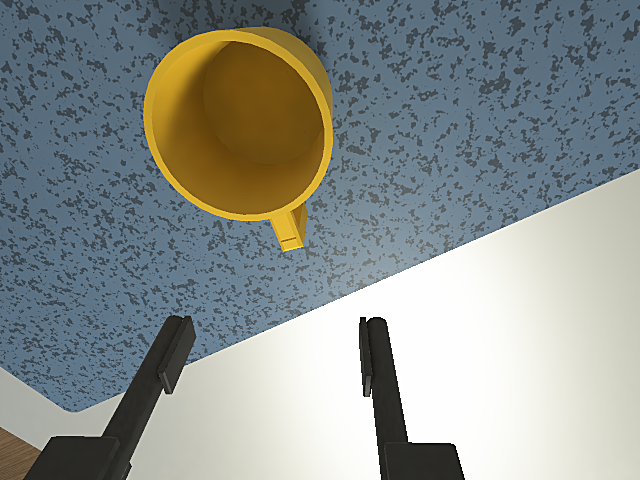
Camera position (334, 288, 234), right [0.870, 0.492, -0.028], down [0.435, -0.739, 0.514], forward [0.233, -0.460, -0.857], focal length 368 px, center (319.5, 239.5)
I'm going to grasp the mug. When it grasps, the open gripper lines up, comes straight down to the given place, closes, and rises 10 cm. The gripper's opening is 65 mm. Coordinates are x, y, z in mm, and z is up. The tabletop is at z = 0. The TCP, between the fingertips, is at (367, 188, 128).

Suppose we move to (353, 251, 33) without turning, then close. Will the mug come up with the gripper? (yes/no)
yes
